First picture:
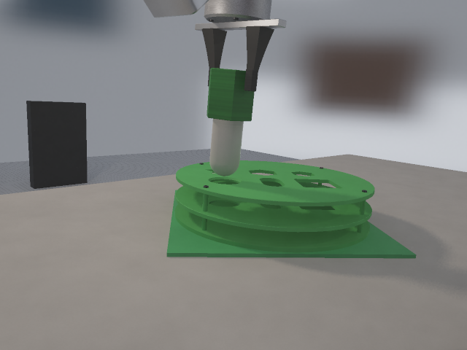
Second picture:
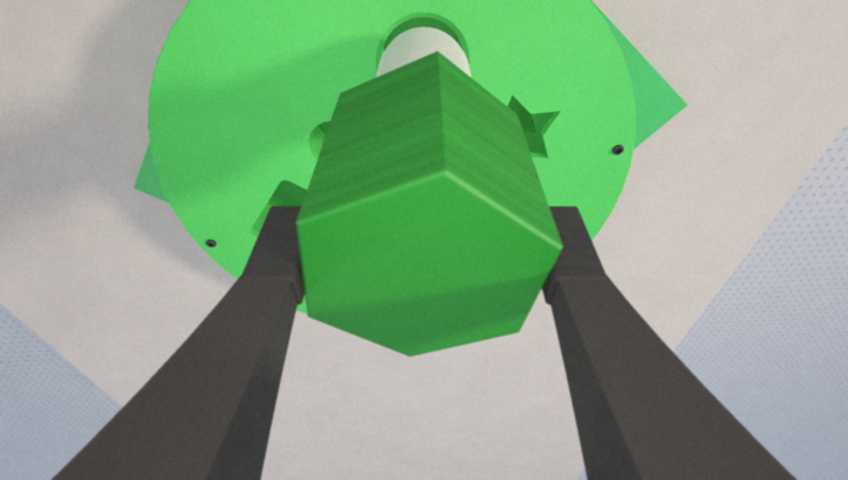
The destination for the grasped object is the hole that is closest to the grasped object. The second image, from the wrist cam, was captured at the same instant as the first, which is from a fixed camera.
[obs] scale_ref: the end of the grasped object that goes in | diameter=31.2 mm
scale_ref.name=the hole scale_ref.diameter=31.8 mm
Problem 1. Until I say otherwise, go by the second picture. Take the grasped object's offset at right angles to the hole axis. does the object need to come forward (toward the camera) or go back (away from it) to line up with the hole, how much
back, 3 mm

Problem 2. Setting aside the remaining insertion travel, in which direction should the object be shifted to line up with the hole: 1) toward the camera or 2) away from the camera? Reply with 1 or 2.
2

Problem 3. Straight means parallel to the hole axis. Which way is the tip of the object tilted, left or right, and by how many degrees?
Right, 3 degrees

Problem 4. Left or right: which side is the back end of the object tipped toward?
Left

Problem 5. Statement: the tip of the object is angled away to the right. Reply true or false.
true
